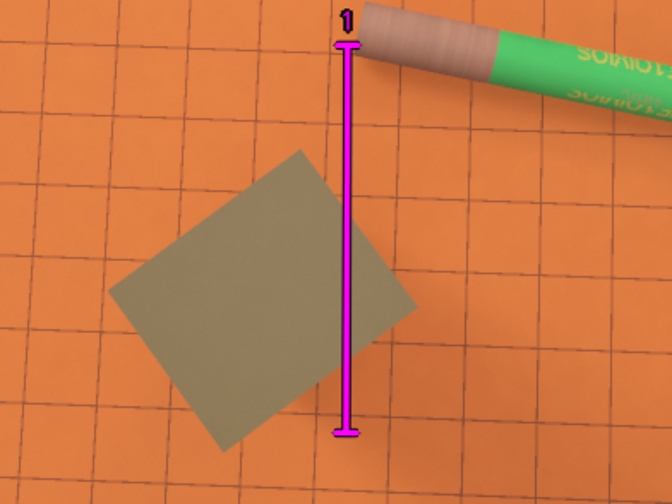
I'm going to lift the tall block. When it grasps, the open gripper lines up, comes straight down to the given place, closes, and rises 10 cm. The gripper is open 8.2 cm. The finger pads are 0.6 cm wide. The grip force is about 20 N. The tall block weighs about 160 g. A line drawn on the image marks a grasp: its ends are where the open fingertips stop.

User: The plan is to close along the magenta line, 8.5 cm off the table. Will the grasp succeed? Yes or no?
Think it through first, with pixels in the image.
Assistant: Open fingertips: [346, 432] and [347, 45]
Way in: clear.
The fingers overlap it by 3.6 cm from their tips.
They meet a corner or a slope.
That's too steep for friction to hold.
Answer: No
